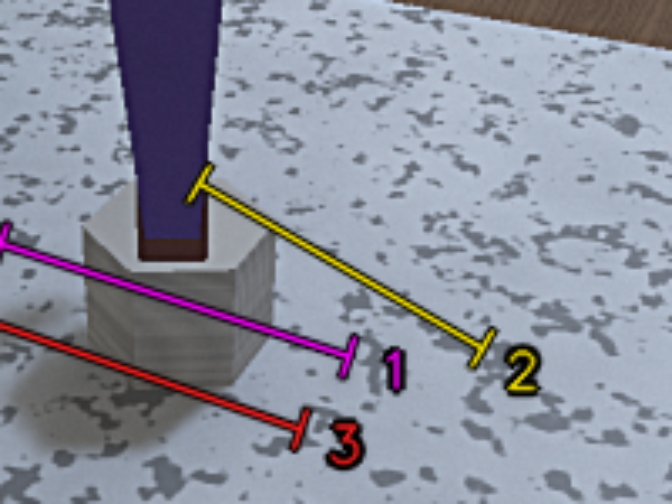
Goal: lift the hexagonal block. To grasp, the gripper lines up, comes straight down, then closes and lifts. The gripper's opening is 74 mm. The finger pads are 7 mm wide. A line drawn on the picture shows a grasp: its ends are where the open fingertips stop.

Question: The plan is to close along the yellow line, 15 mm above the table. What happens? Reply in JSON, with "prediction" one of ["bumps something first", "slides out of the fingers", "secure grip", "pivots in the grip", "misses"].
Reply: {"prediction": "misses"}
